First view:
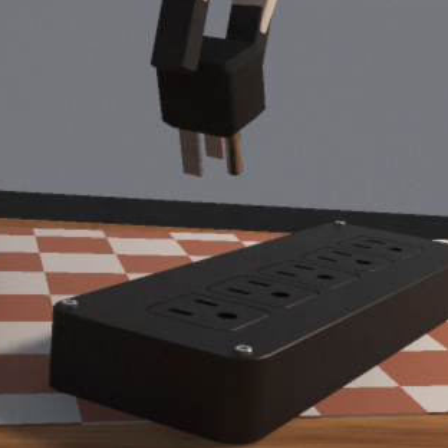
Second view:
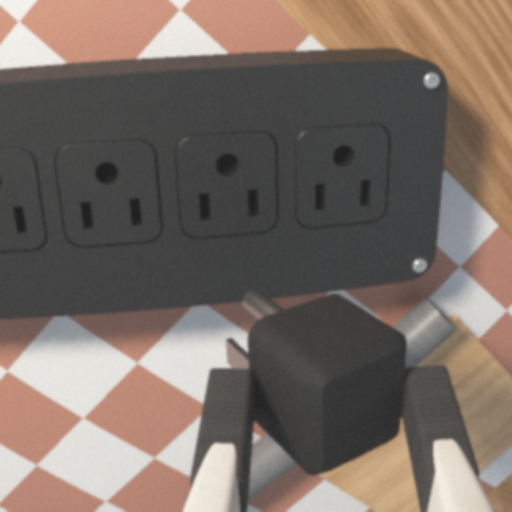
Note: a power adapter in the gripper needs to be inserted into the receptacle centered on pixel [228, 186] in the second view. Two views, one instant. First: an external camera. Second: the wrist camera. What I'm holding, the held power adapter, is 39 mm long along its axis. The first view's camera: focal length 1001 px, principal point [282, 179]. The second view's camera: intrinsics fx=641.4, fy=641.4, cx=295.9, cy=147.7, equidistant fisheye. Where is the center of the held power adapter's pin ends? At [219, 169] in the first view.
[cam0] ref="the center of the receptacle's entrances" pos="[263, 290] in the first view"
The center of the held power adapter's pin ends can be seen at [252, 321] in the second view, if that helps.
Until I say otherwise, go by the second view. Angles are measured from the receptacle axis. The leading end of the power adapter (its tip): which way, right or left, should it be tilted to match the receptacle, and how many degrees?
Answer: Right, 21°

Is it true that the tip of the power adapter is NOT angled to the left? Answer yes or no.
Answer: no

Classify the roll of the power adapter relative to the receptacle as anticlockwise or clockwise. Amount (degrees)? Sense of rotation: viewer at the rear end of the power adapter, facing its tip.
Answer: 0°

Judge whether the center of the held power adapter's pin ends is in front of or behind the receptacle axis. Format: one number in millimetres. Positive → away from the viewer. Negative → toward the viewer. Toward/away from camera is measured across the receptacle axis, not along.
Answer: 18.6

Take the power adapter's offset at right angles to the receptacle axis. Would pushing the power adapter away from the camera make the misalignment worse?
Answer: Yes
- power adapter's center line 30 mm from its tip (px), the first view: [210, 78]
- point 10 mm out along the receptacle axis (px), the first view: [266, 258]
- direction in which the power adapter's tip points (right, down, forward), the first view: [0.05, 0.88, 0.47]
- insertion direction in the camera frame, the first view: [-0.09, 0.98, 0.15]
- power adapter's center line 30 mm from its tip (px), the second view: [333, 388]
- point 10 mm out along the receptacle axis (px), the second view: [233, 200]
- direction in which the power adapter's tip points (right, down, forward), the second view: [-0.55, -0.21, 0.81]
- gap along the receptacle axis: 34.5 mm
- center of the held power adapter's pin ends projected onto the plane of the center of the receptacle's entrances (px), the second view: [232, 253]
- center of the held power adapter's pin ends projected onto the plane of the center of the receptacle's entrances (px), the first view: [209, 278]
